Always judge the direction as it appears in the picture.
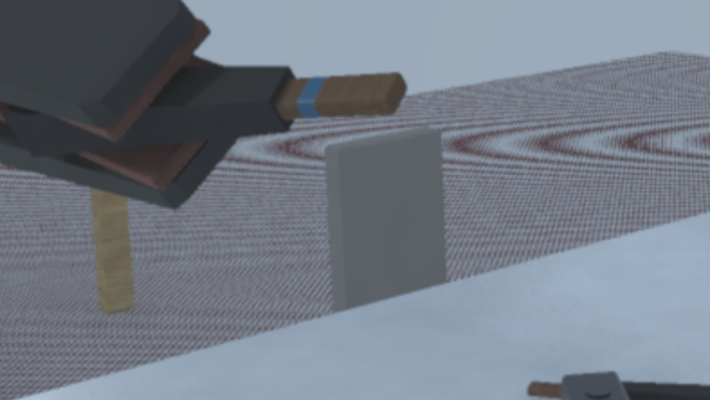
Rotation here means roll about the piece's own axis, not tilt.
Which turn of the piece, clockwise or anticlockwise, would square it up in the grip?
Anticlockwise
